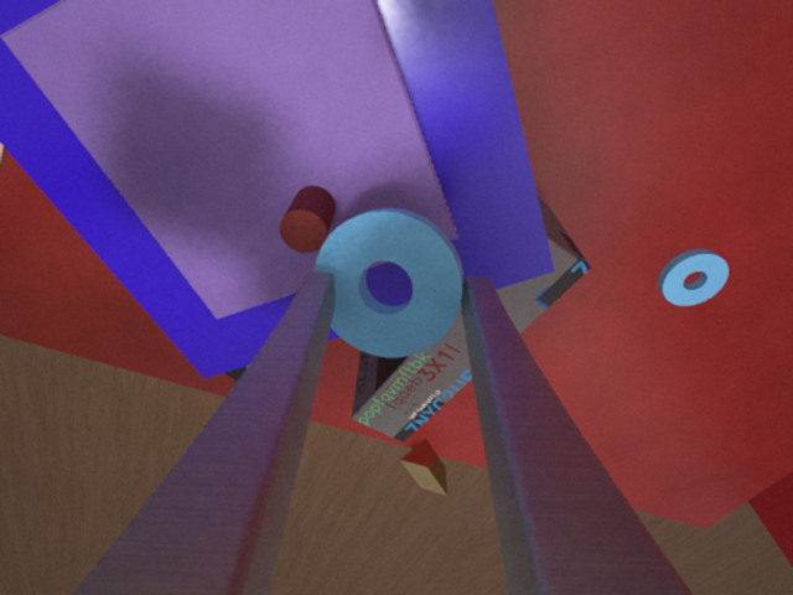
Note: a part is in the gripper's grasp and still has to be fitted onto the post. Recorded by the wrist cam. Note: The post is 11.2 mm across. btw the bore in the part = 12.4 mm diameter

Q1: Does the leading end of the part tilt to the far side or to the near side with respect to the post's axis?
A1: far side
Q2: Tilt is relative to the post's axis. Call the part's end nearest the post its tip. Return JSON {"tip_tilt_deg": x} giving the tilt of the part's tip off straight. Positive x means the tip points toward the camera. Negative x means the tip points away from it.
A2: {"tip_tilt_deg": -11.8}
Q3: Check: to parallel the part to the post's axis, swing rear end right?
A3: yes
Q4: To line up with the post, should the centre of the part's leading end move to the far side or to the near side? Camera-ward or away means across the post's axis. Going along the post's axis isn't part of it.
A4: near side
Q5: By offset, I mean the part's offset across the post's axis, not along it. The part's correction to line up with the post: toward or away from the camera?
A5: Toward
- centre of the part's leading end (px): (391, 281)
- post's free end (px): (303, 232)
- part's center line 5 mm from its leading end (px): (386, 287)
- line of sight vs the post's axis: 28.5 degrees
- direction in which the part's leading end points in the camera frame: [0.21, -0.31, 0.93]
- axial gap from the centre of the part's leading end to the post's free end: 7.0 mm
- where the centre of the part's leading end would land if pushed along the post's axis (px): (392, 266)
